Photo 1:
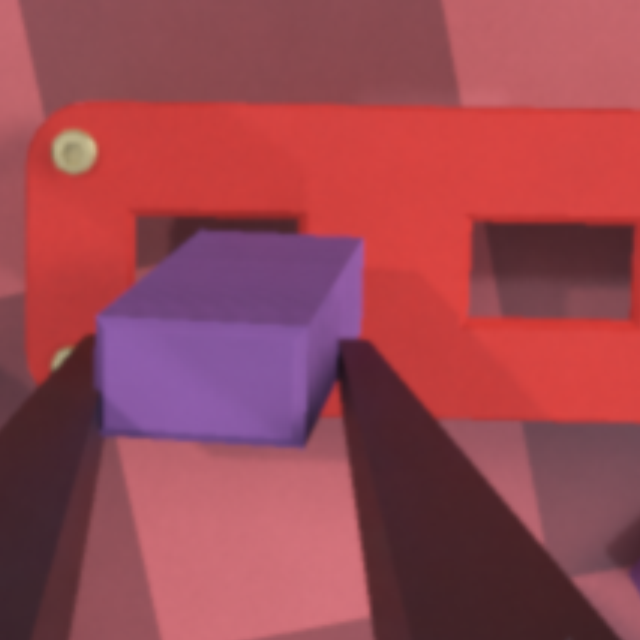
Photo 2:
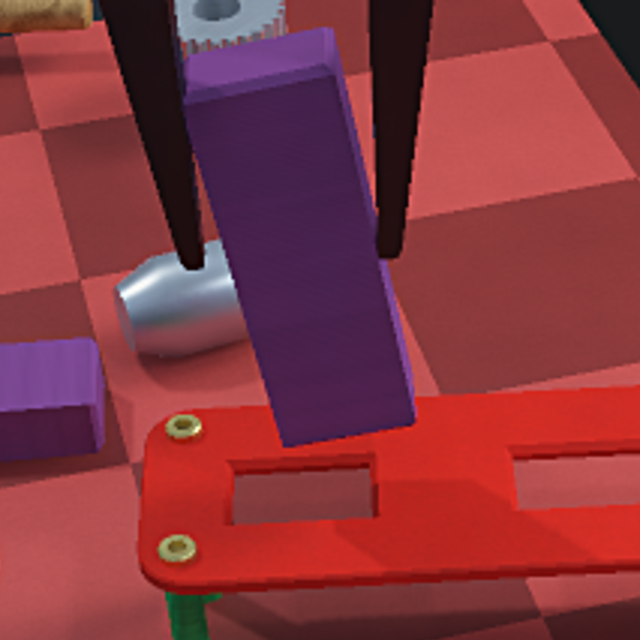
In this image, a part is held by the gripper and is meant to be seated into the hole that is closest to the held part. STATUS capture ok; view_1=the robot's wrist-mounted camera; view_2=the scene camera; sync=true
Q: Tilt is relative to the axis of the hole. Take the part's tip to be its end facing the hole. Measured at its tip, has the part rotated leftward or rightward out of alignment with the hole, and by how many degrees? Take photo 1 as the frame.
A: Rightward, 9.1°
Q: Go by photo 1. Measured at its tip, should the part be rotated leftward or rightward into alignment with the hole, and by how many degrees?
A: Leftward, 9.1°
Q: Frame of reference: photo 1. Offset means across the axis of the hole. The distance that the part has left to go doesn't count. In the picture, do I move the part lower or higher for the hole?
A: Move it lower in the picture.
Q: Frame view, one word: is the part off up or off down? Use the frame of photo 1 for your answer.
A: up
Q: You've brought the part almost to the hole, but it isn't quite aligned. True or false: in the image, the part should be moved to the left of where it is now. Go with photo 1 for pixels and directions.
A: True
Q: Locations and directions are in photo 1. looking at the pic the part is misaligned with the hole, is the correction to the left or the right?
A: to the left
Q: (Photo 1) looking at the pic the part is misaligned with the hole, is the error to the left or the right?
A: to the right
